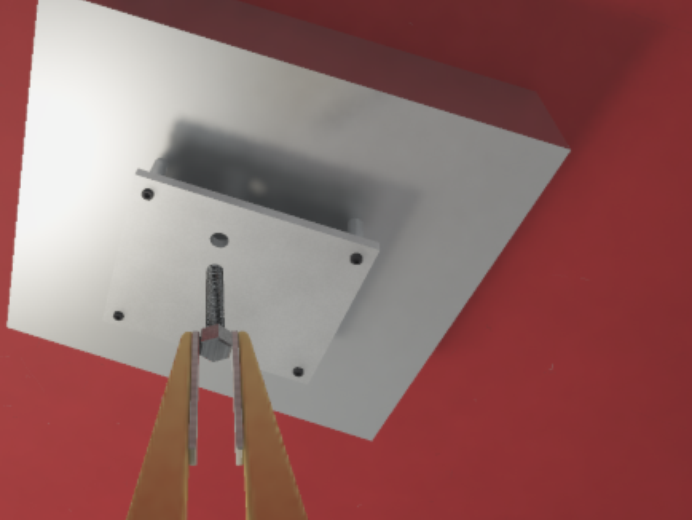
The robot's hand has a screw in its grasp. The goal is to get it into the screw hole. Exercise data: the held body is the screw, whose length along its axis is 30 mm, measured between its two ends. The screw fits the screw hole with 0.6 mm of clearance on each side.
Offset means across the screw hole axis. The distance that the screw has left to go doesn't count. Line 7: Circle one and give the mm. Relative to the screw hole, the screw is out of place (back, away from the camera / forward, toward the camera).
Forward, toward the camera, 8 mm

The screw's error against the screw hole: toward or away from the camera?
Toward

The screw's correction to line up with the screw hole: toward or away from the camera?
Away

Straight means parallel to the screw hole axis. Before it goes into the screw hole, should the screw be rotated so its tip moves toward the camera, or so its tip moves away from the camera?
It should be rotated so its tip moves toward the camera.

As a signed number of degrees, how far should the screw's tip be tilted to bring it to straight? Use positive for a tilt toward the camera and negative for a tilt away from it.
+2°

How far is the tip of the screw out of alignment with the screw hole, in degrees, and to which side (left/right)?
9 degrees, left

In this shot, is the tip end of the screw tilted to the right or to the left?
It's tilted to the left.

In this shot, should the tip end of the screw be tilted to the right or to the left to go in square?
It should be tilted to the right.

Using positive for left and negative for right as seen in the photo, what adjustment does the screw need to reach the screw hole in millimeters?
+1 mm

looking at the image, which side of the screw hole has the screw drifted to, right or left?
right
